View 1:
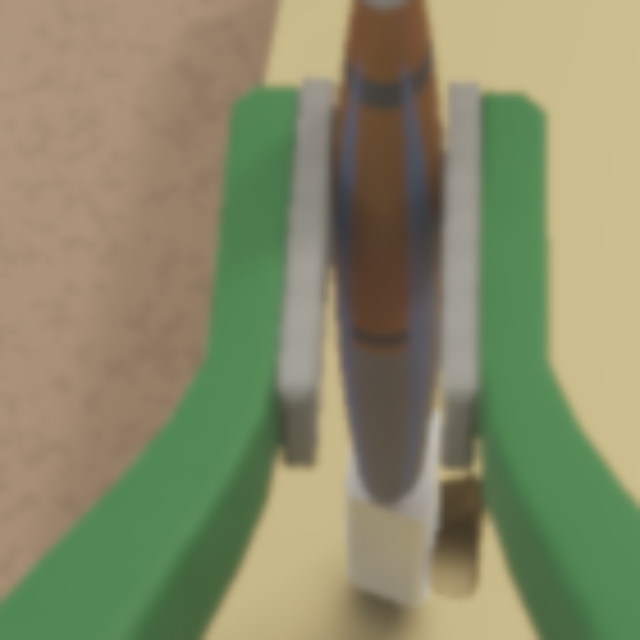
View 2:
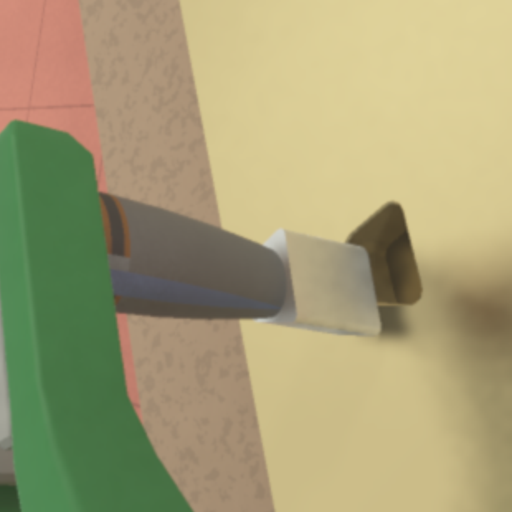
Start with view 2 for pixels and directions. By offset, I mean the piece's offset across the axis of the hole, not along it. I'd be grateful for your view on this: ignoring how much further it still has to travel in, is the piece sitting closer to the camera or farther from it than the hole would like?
farther
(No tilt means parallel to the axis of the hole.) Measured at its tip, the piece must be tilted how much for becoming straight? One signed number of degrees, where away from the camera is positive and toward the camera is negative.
+6°
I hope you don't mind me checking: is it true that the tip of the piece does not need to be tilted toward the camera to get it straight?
Yes
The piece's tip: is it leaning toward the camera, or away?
toward
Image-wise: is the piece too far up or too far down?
Too far down
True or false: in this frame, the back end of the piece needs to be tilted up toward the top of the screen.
False
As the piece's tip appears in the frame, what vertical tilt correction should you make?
Tip tilted up
